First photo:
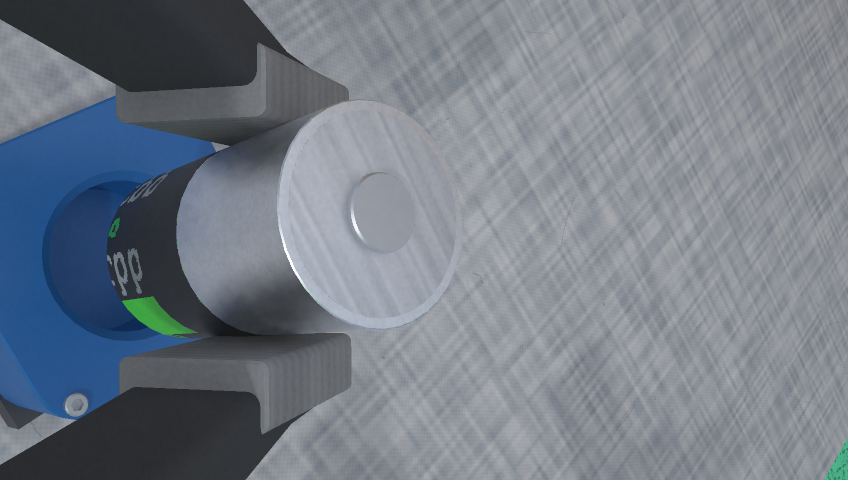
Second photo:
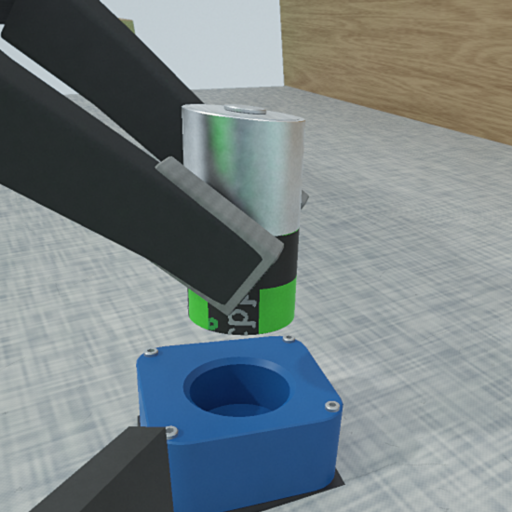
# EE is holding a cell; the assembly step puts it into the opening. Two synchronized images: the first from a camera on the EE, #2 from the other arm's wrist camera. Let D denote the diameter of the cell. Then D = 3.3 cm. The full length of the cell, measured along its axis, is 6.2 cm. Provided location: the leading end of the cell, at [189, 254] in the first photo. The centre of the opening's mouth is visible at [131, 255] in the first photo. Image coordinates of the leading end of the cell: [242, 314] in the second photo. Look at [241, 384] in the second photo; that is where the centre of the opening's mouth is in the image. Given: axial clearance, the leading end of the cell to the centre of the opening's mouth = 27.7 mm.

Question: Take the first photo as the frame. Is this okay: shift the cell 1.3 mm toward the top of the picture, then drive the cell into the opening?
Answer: Not yet. Tilt the cell's back end 3 degrees toward the bottom of the picture, pivoting on its leading end. Then make that move, and push it straight in.
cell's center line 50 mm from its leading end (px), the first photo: [335, 222]
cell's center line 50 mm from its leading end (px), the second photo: [244, 153]
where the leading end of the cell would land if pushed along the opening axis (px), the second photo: [240, 386]
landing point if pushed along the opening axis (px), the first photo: [132, 261]
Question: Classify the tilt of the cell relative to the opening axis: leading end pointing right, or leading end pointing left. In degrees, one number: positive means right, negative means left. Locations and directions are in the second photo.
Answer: 0
